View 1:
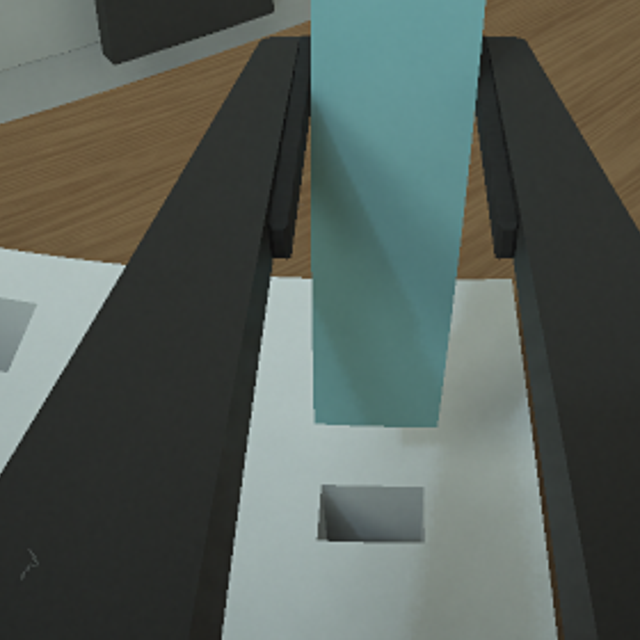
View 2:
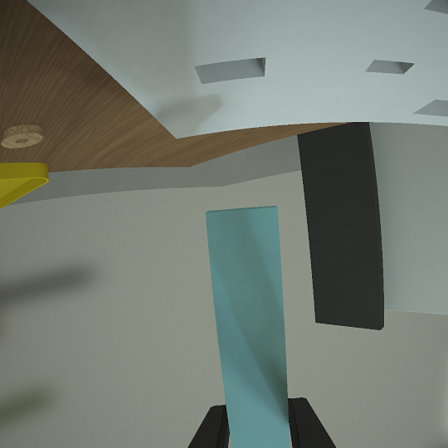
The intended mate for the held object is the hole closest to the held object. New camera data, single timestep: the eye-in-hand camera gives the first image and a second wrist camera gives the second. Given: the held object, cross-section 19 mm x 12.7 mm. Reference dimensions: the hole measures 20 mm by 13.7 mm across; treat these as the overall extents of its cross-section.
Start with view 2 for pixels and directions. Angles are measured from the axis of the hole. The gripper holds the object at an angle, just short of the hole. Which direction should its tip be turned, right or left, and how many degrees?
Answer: Left, 2 degrees

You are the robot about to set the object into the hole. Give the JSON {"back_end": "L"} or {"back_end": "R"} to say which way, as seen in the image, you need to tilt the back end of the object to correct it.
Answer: {"back_end": "R"}

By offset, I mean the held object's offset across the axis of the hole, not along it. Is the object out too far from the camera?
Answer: No

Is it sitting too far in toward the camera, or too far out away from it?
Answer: Too far in toward the camera

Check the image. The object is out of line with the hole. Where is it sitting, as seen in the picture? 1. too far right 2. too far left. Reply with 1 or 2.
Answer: 2

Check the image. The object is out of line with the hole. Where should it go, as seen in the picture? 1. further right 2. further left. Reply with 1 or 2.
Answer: 1
